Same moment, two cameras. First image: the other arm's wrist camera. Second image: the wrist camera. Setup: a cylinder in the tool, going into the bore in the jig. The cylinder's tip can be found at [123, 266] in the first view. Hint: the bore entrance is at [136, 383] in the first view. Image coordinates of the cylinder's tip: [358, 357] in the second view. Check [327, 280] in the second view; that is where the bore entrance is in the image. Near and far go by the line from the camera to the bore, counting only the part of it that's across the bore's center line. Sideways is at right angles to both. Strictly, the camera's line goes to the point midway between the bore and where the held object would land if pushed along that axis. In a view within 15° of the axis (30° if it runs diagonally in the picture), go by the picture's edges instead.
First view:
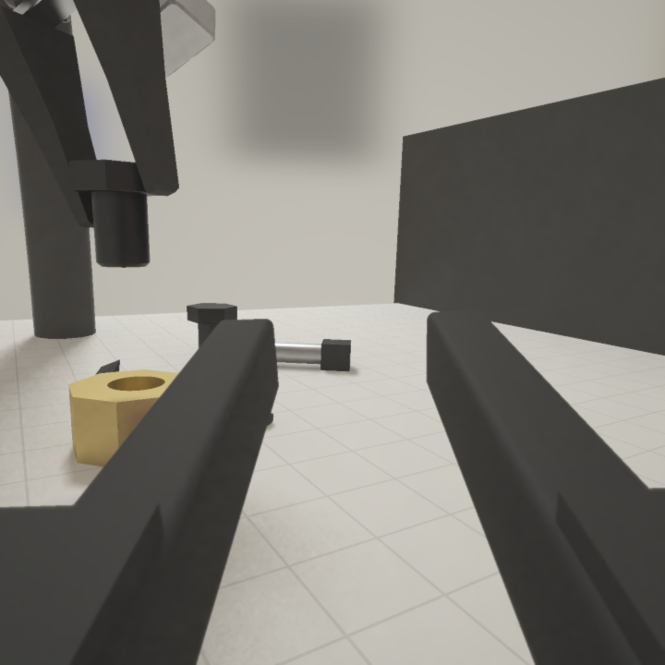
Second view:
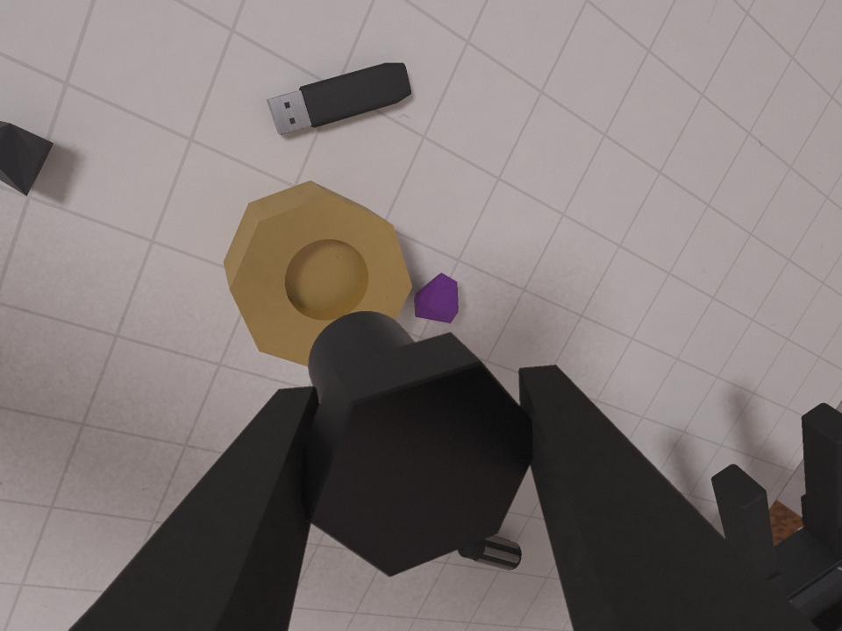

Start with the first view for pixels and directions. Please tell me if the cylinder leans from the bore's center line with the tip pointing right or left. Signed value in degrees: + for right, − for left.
0.7

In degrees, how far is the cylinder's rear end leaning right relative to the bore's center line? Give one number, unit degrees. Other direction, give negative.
-0.7

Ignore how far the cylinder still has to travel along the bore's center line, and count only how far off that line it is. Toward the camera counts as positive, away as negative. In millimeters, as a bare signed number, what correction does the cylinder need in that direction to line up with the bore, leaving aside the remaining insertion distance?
4.2

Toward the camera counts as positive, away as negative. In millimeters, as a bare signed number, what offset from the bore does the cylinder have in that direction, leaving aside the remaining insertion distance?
-4.2

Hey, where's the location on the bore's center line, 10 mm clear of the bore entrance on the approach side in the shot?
[135, 364]

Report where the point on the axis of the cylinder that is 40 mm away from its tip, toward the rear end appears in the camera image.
[119, 185]

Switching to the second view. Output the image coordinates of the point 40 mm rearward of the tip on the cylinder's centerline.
[414, 446]

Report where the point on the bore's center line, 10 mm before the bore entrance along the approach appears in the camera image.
[334, 289]

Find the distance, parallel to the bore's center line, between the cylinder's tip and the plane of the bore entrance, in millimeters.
61.4 mm

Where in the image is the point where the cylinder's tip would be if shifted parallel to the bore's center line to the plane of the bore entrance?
[311, 283]

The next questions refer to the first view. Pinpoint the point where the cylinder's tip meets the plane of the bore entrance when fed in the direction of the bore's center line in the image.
[128, 381]
